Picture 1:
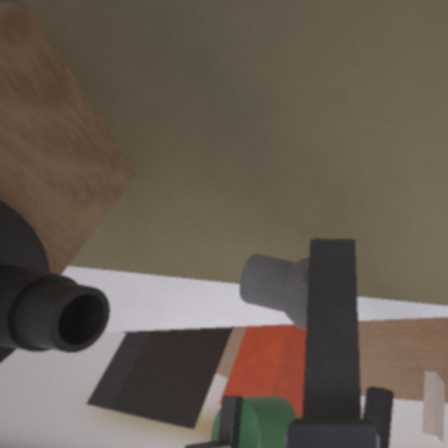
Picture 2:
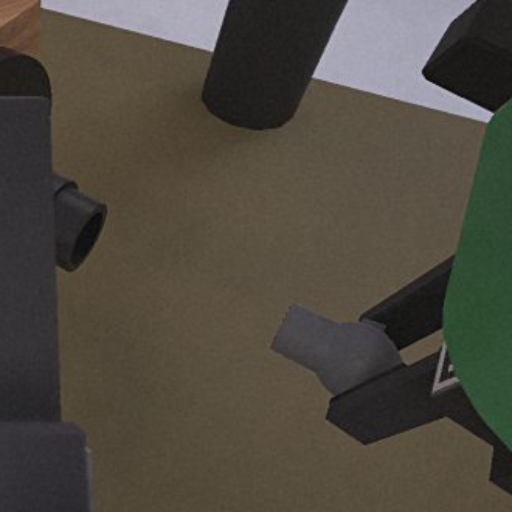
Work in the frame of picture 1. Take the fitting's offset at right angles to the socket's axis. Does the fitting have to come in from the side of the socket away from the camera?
No
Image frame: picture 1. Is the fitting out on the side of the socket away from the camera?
No
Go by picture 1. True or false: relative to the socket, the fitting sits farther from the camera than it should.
False
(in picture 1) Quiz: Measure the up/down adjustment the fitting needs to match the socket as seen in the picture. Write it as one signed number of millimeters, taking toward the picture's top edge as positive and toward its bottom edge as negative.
-23.8 mm
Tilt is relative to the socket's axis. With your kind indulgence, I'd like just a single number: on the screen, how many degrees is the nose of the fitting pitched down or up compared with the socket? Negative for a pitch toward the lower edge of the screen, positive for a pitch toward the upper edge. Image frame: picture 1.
+3°
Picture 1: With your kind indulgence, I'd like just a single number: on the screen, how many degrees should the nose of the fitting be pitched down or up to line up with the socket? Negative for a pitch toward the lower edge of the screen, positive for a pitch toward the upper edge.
-3°
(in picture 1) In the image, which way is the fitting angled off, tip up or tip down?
Tip up
